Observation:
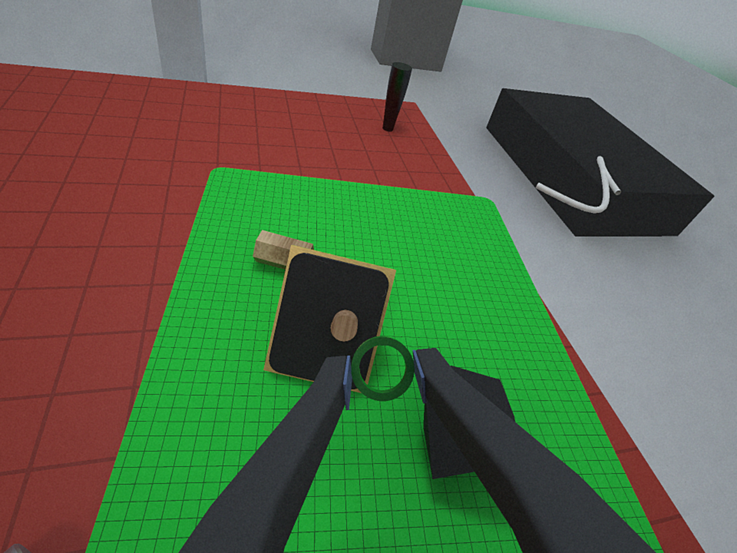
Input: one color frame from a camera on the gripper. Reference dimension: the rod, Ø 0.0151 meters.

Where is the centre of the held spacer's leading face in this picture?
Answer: [382, 366]
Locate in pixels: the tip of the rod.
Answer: [343, 328]
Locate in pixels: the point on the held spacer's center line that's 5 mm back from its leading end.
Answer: [382, 368]
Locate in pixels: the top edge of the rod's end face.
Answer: [343, 315]
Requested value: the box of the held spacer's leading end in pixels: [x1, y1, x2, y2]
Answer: [351, 336, 412, 397]
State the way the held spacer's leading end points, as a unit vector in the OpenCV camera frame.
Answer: [0.00, 0.07, 1.00]
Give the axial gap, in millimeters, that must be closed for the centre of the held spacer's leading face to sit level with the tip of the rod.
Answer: Can't tell exactly from nearly end-on: probably 66 to 91 mm. A look from the side would help.
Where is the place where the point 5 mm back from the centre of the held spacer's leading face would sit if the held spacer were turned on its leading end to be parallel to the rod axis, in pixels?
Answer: [382, 371]
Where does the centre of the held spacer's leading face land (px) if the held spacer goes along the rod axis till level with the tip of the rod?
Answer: [378, 326]
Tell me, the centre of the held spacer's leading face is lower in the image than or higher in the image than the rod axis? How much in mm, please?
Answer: Higher, 0.8 mm
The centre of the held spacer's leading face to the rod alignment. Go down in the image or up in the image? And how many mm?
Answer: Down, 0.8 mm
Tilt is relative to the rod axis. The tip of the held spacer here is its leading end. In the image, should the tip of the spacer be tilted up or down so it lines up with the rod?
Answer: up
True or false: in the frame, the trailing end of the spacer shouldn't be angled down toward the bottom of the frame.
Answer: False
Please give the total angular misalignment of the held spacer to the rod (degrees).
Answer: 10°
